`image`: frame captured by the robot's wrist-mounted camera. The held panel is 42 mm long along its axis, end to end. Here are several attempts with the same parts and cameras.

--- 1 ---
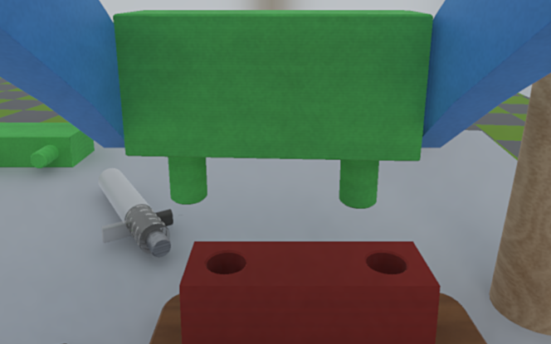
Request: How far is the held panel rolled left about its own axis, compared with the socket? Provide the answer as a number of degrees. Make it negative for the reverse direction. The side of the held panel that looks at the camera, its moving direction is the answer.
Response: 3
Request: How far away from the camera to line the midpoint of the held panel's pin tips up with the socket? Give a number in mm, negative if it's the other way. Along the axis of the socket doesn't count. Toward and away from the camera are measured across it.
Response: 2.2
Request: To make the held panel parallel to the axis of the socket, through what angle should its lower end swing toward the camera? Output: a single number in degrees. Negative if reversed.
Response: 3
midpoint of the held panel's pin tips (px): (272, 199)
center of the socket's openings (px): (306, 261)

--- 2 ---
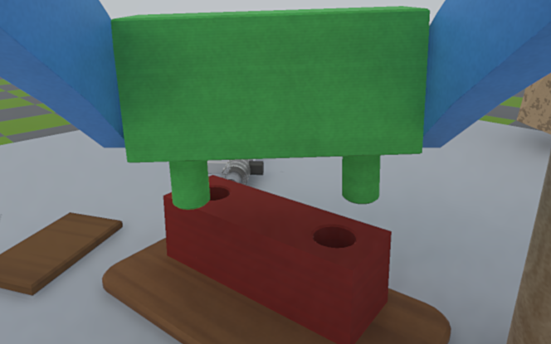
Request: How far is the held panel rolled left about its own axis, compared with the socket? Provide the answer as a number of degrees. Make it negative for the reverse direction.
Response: -38
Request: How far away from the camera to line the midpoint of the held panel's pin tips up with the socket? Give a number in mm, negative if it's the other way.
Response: 8.2
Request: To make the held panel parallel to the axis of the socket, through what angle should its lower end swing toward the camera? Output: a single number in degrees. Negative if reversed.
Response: 2
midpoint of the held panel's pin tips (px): (275, 199)
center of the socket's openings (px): (266, 211)

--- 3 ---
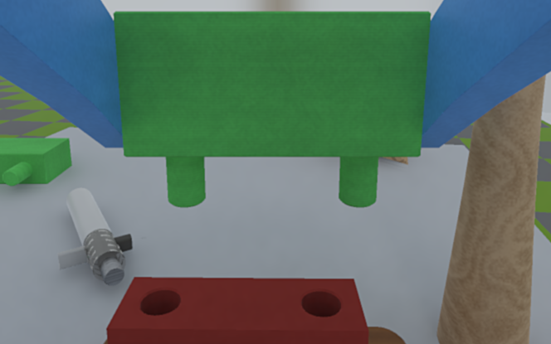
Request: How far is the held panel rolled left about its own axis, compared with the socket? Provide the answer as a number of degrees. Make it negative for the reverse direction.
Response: -1
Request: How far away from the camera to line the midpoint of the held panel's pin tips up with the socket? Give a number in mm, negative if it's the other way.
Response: 0.6
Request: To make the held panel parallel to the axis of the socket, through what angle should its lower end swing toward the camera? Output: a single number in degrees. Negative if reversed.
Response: 0
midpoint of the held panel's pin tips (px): (272, 200)
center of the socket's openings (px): (240, 301)

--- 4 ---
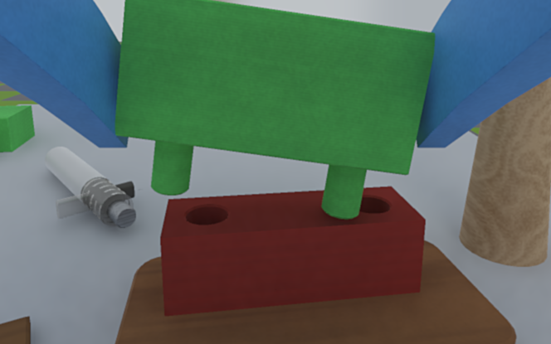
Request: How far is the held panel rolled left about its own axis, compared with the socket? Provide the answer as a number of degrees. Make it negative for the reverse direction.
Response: 8
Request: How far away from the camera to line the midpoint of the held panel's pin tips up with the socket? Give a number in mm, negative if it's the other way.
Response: 3.0
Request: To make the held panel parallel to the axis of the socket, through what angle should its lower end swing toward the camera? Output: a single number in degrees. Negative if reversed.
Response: -2
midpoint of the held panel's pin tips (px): (255, 200)
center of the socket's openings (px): (290, 208)
